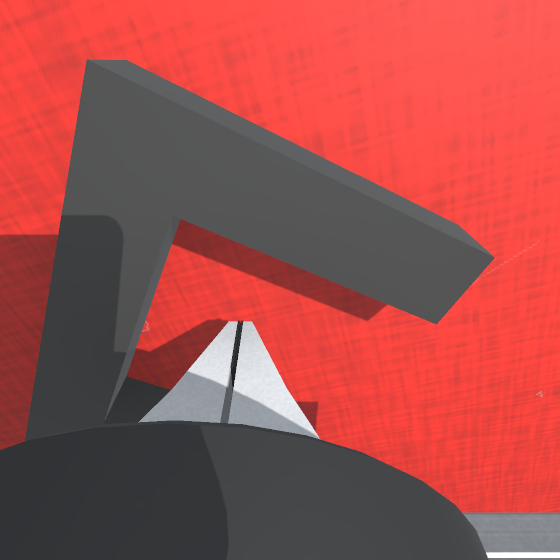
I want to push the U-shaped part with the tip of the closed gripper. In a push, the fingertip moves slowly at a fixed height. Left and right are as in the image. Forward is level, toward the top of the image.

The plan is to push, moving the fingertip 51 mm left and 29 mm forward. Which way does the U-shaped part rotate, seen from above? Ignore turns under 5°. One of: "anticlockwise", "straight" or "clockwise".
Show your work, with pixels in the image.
The push goes from [242, 343] to [22, 250].
In the image, it goes mostly left.
The center of mass is at [190, 332]. Projected to the push's height, it's at [188, 339].
The push's line passes above the center of mass.
Pushing left, above the center of mass, turns it counterclockwise.
Answer: anticlockwise

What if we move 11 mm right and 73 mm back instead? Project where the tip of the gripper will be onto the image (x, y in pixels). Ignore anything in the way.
[281, 487]

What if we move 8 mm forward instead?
[240, 320]
